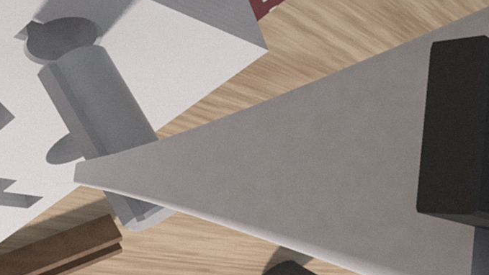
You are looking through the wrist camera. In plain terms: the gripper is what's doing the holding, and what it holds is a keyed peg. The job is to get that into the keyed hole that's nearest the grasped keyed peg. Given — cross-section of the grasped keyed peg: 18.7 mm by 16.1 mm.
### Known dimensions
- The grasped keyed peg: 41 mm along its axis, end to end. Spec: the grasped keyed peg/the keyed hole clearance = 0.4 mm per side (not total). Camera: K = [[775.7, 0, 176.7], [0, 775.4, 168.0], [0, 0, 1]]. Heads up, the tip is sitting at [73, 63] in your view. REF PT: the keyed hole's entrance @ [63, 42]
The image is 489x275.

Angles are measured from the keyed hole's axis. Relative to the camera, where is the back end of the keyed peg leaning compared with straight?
Away from the camera

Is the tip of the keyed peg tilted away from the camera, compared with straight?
No

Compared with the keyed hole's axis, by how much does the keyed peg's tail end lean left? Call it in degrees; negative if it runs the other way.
-14

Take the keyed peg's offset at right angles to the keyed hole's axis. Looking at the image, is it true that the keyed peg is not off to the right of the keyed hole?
No

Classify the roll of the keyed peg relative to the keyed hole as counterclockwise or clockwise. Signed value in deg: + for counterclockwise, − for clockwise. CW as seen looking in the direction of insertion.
5

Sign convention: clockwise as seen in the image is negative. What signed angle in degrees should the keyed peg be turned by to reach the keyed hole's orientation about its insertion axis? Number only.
-5
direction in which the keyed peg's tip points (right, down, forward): [-0.50, -0.84, 0.20]
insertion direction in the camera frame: [-0.28, -0.87, 0.40]
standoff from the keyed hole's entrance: 5.4 mm
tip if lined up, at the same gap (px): [68, 61]
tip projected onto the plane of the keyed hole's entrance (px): [68, 44]
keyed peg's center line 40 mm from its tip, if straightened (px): [116, 218]
